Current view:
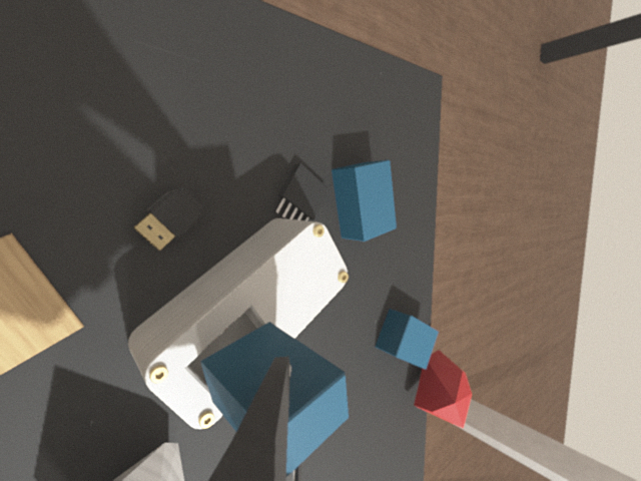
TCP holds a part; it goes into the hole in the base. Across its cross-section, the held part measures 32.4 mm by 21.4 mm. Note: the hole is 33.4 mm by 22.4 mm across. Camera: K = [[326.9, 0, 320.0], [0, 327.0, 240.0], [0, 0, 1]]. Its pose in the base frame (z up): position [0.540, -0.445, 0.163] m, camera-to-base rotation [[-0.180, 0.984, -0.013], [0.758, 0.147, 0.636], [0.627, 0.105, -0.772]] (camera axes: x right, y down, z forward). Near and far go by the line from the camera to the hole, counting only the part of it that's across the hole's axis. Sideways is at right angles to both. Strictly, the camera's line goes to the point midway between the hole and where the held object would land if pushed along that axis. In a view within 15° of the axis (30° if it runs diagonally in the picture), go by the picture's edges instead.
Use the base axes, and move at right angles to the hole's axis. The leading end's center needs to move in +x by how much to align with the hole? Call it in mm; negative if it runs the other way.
-2

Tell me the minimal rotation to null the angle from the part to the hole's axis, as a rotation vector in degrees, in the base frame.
[6, -5, 0]

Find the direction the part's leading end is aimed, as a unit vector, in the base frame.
[-0.09, -0.10, -0.99]

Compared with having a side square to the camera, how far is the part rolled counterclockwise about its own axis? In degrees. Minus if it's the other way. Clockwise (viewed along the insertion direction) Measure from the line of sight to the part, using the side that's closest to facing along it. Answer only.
-25.3

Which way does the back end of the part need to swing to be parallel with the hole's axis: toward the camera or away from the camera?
Toward

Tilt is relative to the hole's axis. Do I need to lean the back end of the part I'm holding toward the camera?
Yes.

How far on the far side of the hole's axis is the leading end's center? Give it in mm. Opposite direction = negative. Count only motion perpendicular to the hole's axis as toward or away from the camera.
2

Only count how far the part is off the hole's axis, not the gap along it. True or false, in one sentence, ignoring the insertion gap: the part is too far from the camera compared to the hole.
True, it is too far from the camera.

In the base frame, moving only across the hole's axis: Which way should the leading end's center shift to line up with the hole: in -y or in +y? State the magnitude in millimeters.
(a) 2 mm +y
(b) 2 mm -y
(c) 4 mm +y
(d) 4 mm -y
b

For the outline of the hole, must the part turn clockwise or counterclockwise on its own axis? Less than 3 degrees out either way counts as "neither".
Counterclockwise

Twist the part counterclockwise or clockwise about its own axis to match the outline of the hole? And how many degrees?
19.4 degrees counterclockwise

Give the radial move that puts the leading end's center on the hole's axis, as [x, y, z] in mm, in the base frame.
[-1.7, -1.6, 0.0]

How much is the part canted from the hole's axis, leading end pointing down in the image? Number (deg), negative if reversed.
-0.7

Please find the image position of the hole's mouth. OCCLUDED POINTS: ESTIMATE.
(235, 353)

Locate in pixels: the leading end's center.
(241, 359)

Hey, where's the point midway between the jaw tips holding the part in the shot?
(288, 391)

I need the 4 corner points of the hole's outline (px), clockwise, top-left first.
(187, 367), (251, 307), (275, 341), (219, 399)

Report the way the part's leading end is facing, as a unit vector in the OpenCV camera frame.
[-0.68, -0.21, 0.70]

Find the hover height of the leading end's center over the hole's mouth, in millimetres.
3

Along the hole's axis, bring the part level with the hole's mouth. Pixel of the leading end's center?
(238, 356)

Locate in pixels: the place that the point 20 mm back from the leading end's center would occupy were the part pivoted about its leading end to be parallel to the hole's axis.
(264, 379)
